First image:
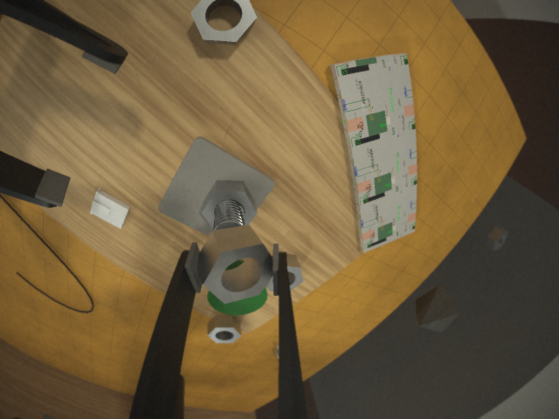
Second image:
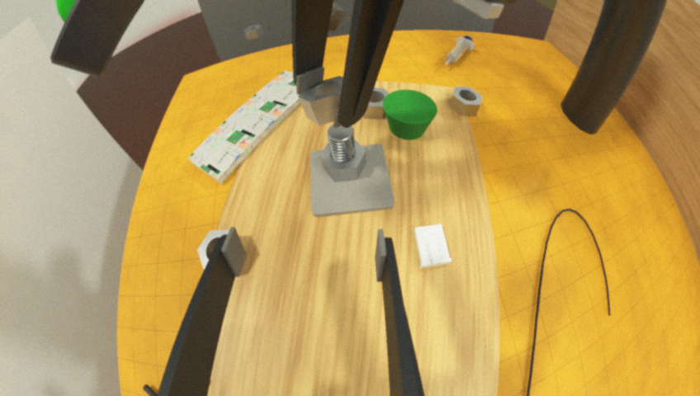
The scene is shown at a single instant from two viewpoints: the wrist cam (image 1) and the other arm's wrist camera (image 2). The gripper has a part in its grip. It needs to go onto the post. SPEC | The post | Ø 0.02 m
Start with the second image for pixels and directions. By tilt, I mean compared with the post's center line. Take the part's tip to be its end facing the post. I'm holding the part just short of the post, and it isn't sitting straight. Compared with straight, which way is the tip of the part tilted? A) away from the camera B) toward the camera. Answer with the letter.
B
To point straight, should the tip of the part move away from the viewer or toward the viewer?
away
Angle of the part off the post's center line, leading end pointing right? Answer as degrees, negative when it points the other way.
10.5
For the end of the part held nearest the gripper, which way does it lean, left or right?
left
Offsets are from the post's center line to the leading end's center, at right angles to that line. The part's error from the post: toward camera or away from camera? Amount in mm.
Toward camera, 1.6 mm.
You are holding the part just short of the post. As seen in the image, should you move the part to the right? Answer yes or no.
Yes
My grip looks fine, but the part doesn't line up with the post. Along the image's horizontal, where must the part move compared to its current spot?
To the right of it.
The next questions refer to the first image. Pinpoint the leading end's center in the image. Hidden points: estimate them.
[230, 254]
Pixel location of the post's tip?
[229, 235]
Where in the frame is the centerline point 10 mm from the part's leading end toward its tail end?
[237, 266]
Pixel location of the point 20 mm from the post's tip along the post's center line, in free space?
[230, 257]
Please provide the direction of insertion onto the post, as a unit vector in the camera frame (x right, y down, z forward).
[-0.17, -0.50, 0.85]
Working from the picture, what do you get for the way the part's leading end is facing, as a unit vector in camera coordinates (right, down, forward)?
[-0.46, -0.45, 0.77]
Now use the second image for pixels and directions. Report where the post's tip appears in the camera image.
[340, 130]
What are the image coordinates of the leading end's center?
[333, 110]
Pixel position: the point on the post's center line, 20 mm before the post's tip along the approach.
[337, 109]
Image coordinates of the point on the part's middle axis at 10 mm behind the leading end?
[328, 97]
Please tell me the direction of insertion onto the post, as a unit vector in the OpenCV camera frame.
[0.06, 0.52, 0.85]
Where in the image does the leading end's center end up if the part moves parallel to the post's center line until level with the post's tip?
[336, 132]
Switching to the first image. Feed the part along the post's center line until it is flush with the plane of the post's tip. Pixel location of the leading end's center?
[229, 230]
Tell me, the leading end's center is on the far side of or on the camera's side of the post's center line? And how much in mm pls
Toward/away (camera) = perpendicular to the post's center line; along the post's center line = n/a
3.3 mm to the camera's side
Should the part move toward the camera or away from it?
away
